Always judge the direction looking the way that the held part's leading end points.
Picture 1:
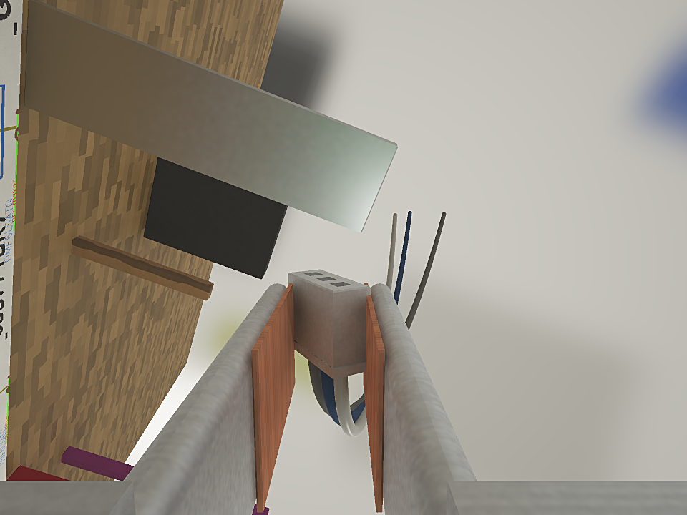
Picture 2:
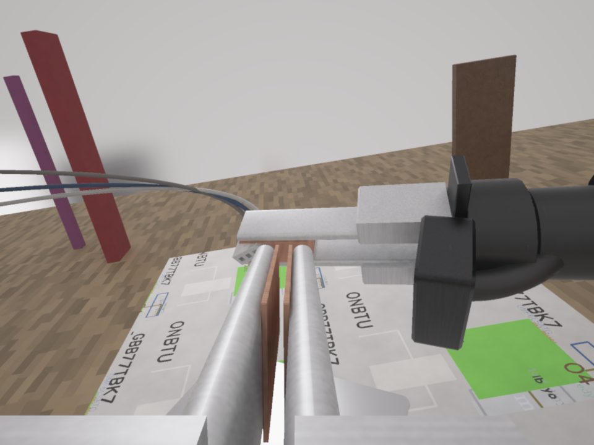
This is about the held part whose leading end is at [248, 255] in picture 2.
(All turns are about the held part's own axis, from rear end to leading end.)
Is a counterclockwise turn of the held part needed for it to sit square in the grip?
yes
